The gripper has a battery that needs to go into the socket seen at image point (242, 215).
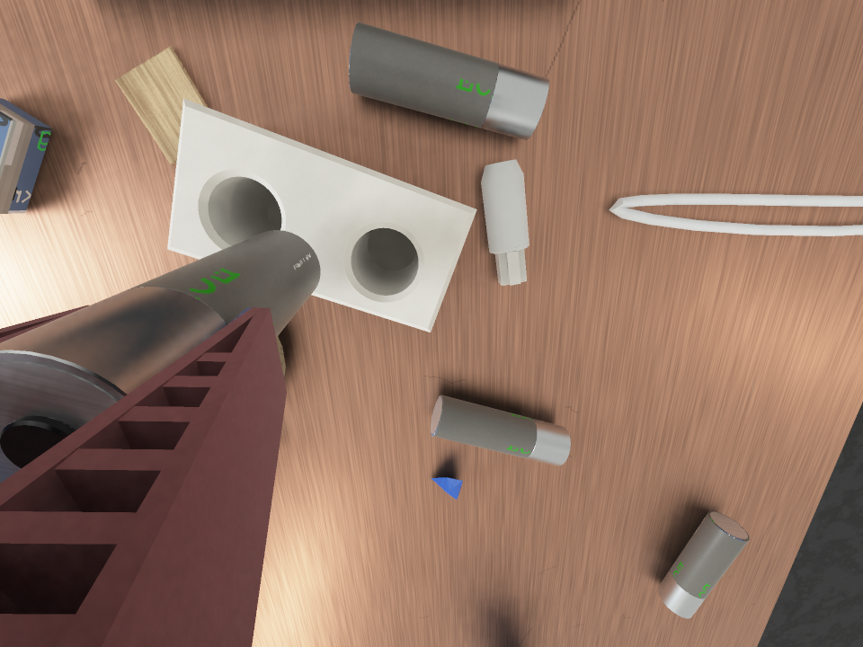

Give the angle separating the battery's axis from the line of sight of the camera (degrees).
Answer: 24°
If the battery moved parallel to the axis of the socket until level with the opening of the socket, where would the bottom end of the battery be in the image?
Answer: (295,261)
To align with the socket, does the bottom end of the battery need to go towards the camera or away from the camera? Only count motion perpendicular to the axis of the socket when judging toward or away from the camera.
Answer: away
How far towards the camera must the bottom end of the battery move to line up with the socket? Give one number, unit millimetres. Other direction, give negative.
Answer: -10.1
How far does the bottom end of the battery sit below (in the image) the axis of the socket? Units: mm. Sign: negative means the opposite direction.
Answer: 16.7
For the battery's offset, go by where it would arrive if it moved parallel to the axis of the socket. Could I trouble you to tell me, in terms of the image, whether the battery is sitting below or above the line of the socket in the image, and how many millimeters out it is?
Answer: Below, 16.7 mm
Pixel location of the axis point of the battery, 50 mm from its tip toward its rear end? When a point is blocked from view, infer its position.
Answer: (174,350)
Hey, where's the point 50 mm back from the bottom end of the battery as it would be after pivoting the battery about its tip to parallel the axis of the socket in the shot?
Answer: (166,327)
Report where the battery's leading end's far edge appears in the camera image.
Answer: (248,276)
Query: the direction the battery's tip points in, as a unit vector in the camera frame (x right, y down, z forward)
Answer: [-0.04, -0.41, 0.91]
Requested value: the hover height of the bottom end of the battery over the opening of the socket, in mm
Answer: 10.5 mm
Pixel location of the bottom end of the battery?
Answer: (283,267)
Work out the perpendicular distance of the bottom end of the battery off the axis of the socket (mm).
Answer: 19.5 mm
